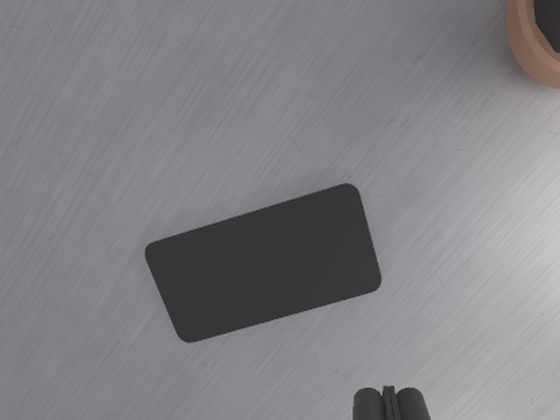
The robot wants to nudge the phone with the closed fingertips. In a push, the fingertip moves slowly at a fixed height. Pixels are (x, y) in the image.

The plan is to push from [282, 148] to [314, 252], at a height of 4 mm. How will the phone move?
It slides, and turns clockwise by about 25° (seen from above).
